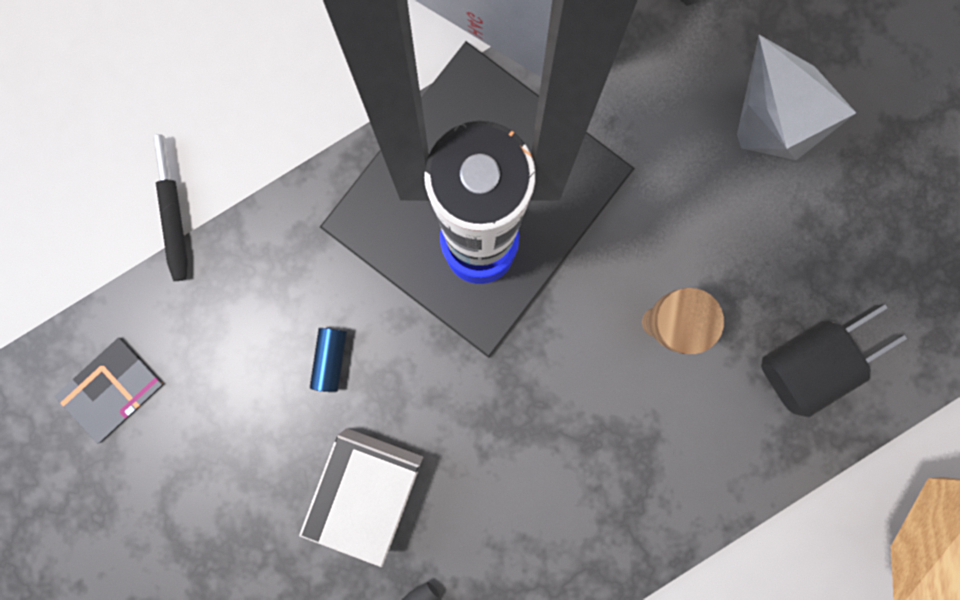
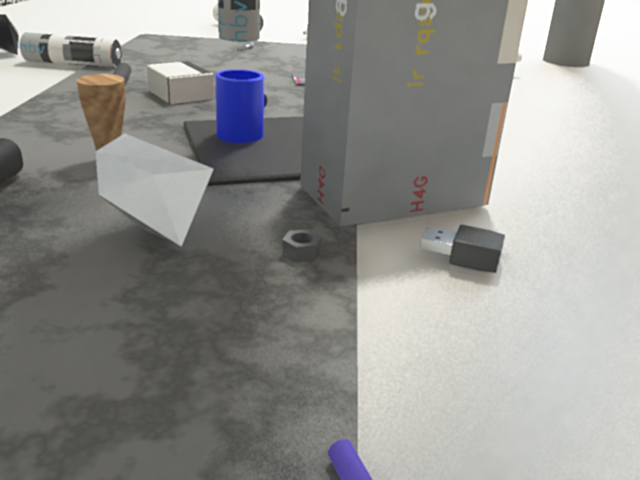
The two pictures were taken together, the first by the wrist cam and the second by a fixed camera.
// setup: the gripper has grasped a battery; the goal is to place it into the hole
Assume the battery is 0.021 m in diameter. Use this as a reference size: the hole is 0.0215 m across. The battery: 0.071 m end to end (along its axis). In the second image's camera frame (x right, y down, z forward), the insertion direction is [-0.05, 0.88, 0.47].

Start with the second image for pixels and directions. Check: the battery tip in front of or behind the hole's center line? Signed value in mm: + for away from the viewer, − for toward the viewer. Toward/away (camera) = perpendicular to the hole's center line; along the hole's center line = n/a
0

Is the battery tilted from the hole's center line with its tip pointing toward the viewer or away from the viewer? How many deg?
0°
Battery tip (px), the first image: (479, 229)
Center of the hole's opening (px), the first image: (479, 237)
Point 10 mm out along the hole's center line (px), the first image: (479, 233)
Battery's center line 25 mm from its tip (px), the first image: (479, 215)
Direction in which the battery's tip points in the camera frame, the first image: [0.00, 0.04, 1.00]
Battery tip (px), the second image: (239, 38)
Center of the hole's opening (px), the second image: (239, 74)
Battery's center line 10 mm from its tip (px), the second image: (239, 17)
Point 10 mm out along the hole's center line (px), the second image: (239, 55)
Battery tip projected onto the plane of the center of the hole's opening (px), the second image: (239, 74)
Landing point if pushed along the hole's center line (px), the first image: (480, 238)
